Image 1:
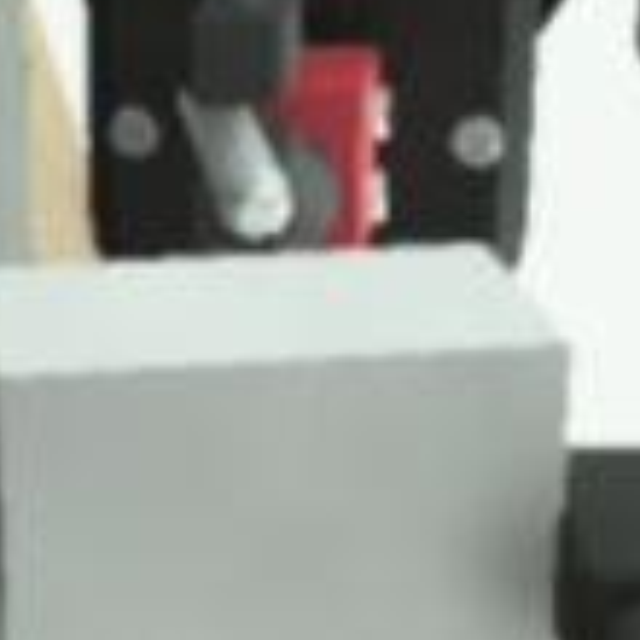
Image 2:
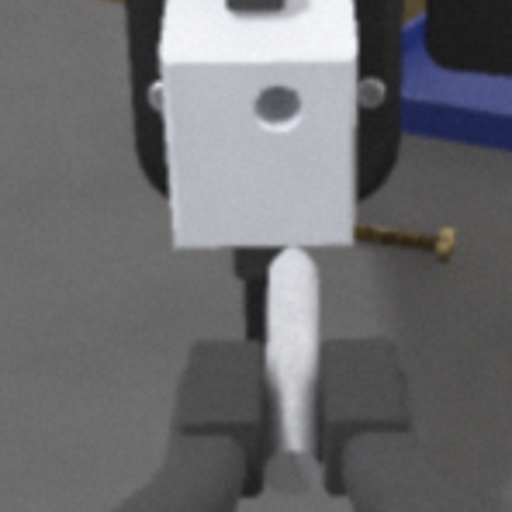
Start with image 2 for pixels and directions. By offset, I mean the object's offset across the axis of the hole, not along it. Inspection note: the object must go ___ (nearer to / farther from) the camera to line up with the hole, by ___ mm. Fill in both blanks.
Farther from, 1.1 mm
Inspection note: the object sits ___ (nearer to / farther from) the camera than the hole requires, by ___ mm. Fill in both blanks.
Nearer to, 1.1 mm
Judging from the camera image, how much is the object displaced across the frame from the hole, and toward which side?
1.4 mm toward the right
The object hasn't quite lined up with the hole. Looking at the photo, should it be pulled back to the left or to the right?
It should be pulled back to the left.
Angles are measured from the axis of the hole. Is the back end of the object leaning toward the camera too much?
Yes
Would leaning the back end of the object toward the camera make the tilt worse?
Yes
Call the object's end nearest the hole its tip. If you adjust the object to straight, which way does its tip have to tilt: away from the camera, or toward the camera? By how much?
Toward the camera, 4 degrees
